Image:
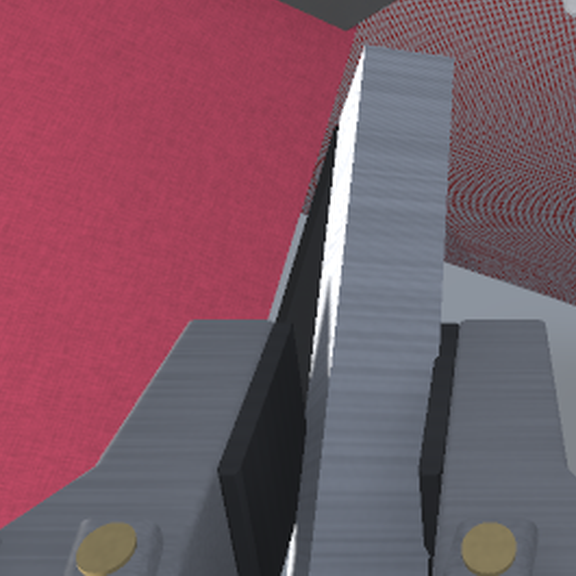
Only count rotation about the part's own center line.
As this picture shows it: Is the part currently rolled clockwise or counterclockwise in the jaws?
clockwise
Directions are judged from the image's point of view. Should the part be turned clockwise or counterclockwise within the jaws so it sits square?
counterclockwise
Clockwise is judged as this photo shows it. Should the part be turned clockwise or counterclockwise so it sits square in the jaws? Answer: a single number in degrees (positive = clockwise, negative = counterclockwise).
-18
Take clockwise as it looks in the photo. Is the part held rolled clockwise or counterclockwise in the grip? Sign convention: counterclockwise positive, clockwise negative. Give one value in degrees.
-18
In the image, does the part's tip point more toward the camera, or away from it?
away
